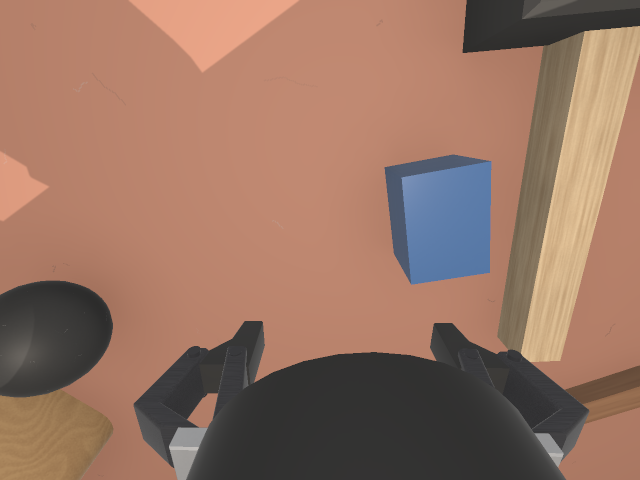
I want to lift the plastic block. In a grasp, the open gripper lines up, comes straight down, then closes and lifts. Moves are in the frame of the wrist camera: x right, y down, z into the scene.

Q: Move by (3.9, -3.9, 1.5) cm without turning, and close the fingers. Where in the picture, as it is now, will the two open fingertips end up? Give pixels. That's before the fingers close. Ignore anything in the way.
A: (349, 245) and (500, 246)

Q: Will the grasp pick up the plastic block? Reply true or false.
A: true
